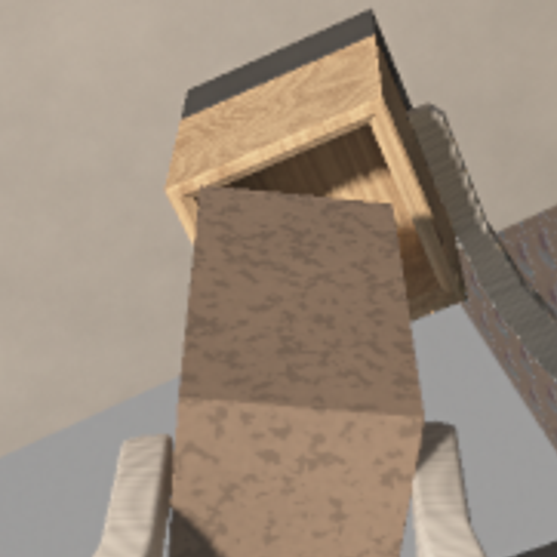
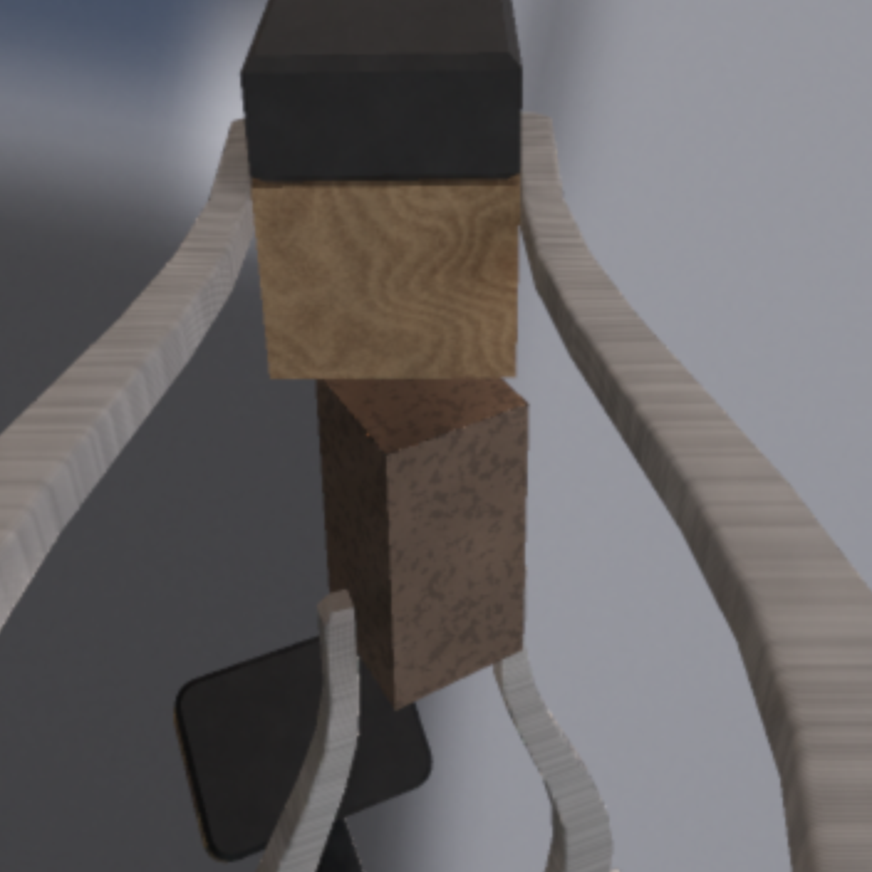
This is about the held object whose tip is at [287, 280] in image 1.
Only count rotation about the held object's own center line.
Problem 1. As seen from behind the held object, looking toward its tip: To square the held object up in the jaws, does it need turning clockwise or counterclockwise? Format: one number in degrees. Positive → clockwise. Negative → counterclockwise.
-10
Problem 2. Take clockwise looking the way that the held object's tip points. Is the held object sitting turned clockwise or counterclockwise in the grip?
Clockwise
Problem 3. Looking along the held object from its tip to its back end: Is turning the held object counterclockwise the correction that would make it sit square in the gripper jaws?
No
